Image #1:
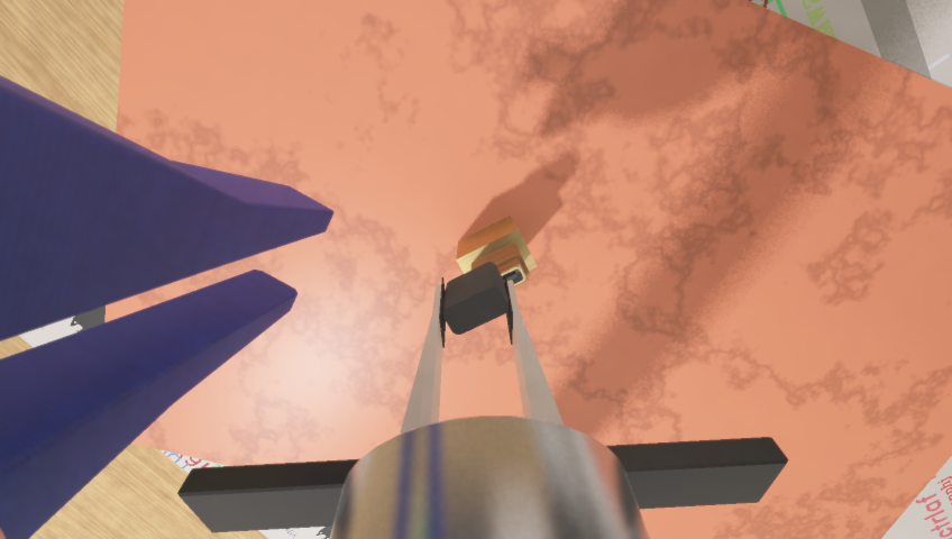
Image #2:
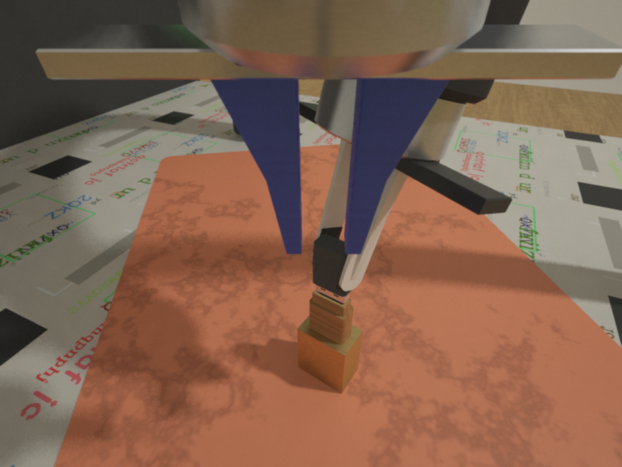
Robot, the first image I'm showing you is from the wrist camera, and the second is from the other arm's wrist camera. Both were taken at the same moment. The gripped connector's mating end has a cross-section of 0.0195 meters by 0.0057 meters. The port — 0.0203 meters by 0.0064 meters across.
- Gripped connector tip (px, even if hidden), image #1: (474, 277)
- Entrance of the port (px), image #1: (502, 282)
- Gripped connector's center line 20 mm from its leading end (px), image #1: (475, 294)
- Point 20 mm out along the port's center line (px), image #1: (506, 298)
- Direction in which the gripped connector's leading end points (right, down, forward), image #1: [-0.02, -0.30, 0.95]
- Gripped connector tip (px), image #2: (331, 293)
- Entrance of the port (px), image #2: (331, 295)
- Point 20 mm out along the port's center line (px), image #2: (332, 272)
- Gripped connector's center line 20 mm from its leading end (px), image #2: (333, 267)
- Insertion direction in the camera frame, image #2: [0.00, 0.81, 0.59]
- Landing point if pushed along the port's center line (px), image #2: (330, 314)
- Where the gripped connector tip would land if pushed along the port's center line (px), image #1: (473, 265)

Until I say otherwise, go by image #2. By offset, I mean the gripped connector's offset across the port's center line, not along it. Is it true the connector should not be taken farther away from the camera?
No

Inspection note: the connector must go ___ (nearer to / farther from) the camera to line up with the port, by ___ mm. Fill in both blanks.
Farther from, 16 mm

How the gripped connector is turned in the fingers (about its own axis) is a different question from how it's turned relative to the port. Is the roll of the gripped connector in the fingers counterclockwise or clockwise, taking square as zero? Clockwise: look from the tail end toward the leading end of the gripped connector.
Counterclockwise

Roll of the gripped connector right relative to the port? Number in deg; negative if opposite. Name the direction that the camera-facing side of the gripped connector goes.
0
